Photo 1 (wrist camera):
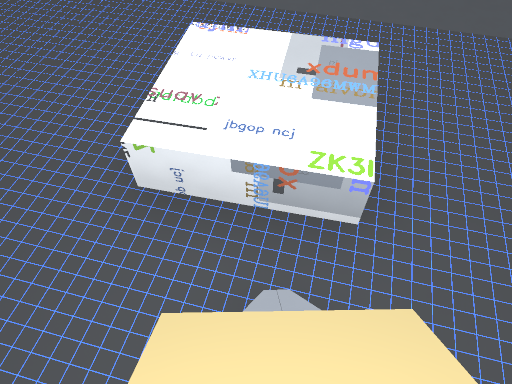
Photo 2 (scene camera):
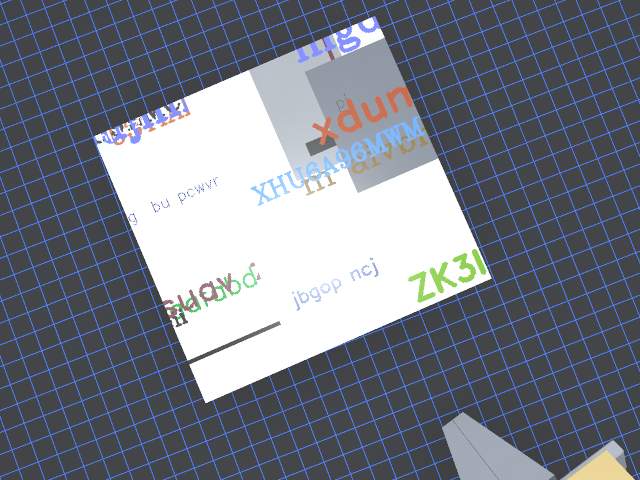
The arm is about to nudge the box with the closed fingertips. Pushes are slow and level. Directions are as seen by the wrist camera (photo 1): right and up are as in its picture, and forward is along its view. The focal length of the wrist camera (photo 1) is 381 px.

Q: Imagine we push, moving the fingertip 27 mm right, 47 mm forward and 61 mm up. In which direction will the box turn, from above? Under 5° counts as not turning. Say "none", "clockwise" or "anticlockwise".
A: anticlockwise

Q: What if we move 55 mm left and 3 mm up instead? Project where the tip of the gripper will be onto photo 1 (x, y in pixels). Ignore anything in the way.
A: (156, 299)

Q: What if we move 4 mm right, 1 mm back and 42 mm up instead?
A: (285, 213)

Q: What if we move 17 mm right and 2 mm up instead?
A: (314, 302)
